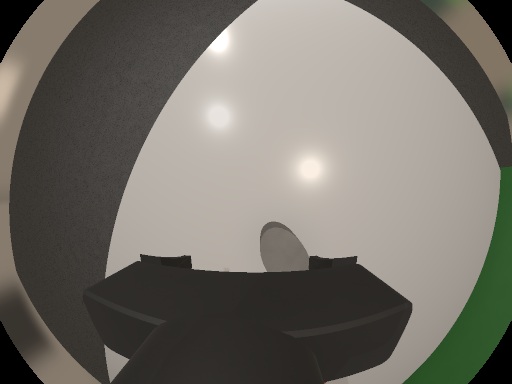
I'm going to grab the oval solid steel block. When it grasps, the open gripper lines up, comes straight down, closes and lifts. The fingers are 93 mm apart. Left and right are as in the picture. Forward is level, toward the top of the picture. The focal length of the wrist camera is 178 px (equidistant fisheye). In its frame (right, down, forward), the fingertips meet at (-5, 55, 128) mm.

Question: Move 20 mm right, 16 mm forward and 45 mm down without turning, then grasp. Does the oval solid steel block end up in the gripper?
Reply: No.
